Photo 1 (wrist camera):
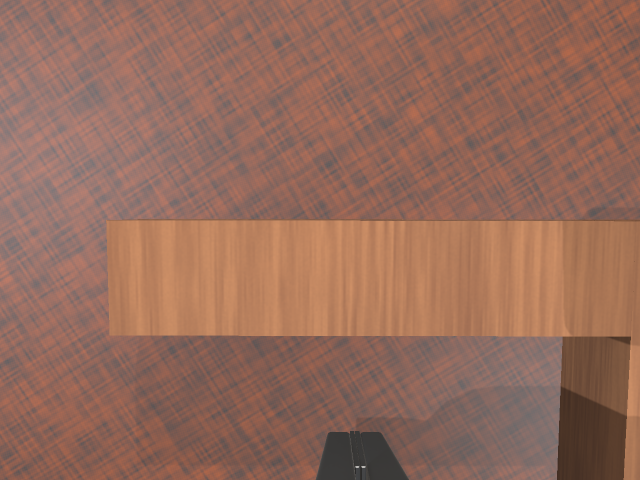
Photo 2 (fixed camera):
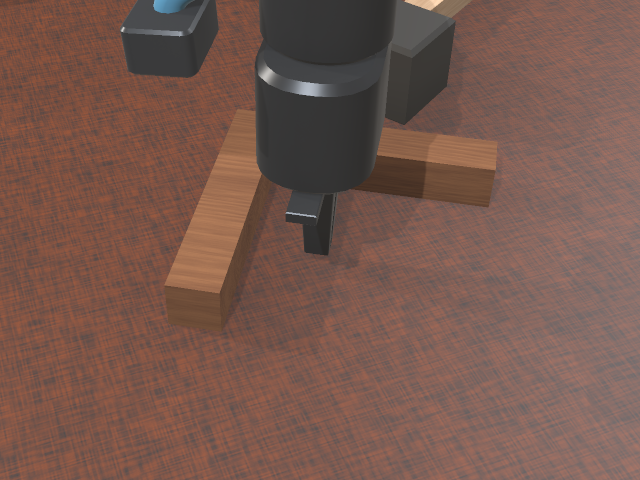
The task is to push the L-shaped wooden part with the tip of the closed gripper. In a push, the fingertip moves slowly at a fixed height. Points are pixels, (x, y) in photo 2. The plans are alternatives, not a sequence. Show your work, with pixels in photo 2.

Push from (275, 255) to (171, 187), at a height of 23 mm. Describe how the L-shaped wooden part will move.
Center of mass: (303, 186)
Looking along the push, its line passes 60 mm left of the center of mass.
Pushing on the left turns it clockwise.
Answer: It slides, and turns clockwise by about 30° (seen from above).

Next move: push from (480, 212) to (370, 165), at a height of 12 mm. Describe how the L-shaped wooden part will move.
Center of mass: (303, 186)
Looking along the push, its line passes 42 mm right of the center of mass.
Pushing on the right turns it counterclockwise.
Answer: It slides, and turns counterclockwise by about 15° (seen from above).
